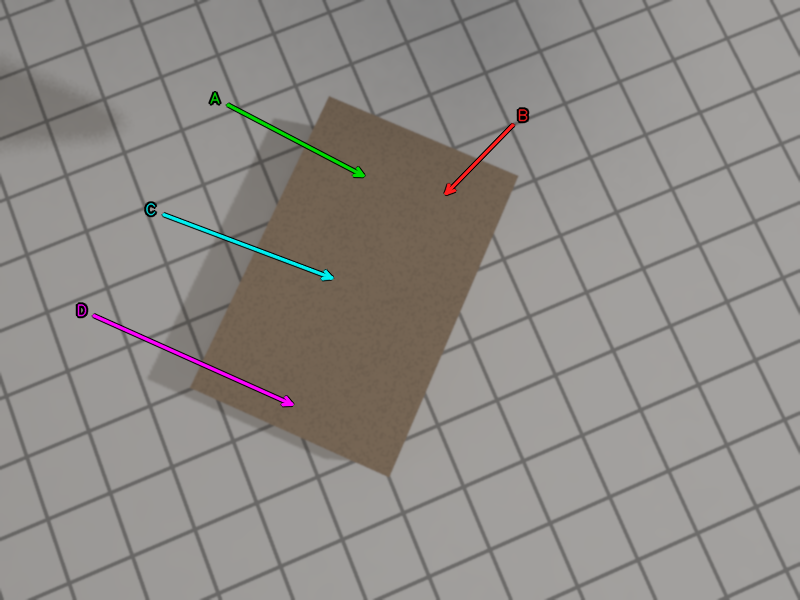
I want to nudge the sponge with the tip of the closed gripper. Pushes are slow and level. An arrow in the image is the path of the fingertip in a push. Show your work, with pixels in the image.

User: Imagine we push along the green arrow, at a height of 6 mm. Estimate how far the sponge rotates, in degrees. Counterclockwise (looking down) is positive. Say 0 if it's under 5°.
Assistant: Center of mass: (360, 286)
Path: (228, 104) to (362, 175)
Looking along the push, its line passes 32 mm left of the center of mass.
Pushing on the left turns it clockwise.
Answer: -19
